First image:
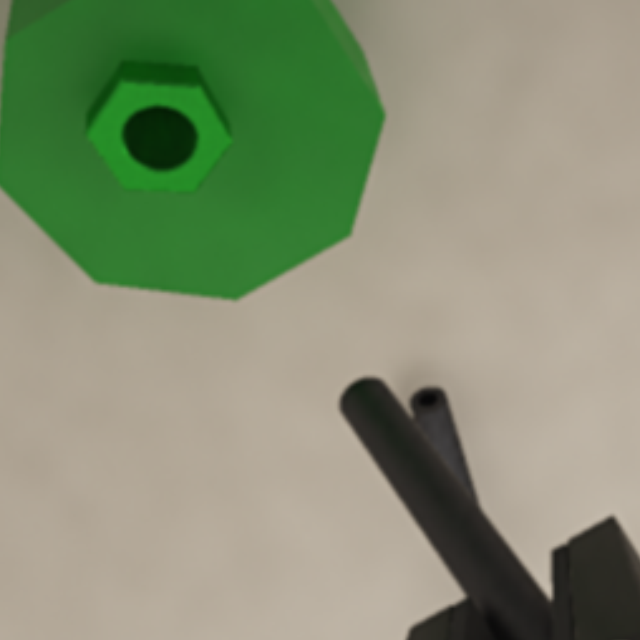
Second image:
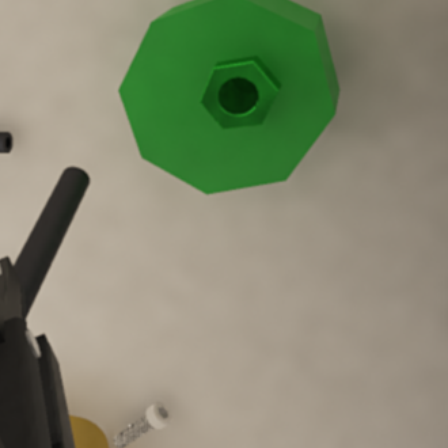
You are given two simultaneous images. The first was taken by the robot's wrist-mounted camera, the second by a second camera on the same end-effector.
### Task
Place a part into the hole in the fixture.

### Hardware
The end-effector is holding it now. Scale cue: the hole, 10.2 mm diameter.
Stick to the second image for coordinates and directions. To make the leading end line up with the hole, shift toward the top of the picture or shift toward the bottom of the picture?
up

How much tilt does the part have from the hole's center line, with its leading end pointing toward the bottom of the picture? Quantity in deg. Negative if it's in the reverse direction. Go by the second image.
-14

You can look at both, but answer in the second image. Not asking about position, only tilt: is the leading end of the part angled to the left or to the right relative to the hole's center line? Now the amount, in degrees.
left, 5 degrees

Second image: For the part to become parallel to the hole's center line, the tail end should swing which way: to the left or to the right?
left
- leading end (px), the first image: [364, 399]
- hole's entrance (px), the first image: [160, 139]
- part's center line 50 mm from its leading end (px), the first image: [521, 618]
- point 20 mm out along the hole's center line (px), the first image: [164, 215]
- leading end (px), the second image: [76, 178]
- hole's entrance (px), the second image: [237, 96]
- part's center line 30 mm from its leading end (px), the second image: [38, 253]
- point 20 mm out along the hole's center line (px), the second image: [222, 120]
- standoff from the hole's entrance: 23 mm
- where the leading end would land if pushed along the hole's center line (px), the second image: [104, 149]
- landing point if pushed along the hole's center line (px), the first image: [343, 309]

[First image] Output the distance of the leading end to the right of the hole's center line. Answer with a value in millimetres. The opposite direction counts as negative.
23
